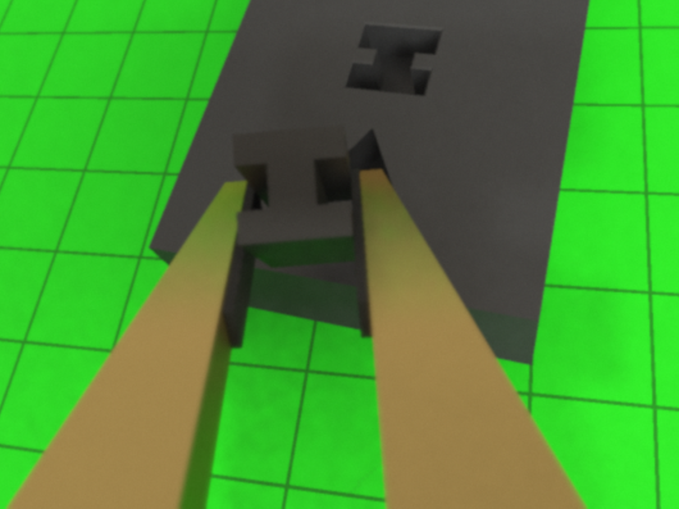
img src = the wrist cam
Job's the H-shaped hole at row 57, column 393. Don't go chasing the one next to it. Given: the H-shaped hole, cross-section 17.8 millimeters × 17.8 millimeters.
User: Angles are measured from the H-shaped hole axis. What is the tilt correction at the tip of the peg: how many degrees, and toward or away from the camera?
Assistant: 18° toward the camera

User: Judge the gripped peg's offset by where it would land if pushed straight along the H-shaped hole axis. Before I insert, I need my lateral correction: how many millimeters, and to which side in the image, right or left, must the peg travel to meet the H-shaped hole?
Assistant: 25.6 mm, right

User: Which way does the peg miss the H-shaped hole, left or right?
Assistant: left

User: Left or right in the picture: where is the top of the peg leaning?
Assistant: Right

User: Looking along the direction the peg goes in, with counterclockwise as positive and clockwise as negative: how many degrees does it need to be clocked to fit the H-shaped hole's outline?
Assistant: -18°

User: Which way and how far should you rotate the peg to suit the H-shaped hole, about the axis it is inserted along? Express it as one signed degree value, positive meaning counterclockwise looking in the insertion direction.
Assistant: -18°

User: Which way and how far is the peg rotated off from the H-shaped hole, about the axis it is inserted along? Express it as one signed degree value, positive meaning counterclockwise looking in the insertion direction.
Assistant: +18°

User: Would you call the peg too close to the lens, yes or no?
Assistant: Yes
